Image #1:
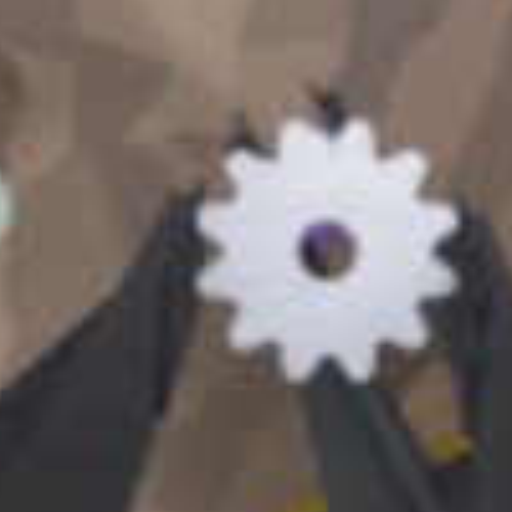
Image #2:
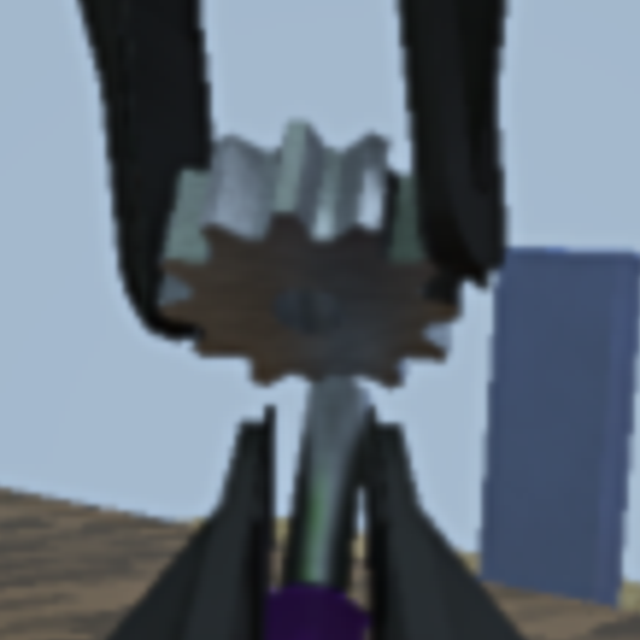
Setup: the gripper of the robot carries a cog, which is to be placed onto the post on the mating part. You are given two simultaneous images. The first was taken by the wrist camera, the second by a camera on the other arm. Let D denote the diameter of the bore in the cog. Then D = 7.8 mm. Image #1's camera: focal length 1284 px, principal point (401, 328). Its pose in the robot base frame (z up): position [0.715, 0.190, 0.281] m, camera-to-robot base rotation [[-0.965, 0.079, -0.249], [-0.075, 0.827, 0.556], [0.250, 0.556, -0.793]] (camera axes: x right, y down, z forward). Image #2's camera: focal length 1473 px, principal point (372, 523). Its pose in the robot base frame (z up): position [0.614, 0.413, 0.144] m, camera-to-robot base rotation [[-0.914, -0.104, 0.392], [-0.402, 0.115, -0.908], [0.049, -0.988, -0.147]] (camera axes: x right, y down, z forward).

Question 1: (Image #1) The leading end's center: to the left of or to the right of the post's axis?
Right

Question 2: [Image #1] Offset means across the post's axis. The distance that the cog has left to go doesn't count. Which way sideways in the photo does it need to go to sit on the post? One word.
left

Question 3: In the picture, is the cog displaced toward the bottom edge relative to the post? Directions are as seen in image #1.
Yes

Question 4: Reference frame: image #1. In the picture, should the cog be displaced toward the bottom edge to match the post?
No
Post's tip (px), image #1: (310, 153)
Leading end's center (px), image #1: (326, 256)
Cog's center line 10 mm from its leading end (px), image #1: (327, 251)
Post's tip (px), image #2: (340, 388)
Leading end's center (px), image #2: (309, 312)
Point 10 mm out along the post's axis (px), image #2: (350, 315)
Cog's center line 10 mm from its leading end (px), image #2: (320, 236)
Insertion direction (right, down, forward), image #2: [-0.10, 0.88, -0.47]
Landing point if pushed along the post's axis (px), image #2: (308, 314)
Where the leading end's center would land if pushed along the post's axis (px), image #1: (326, 256)
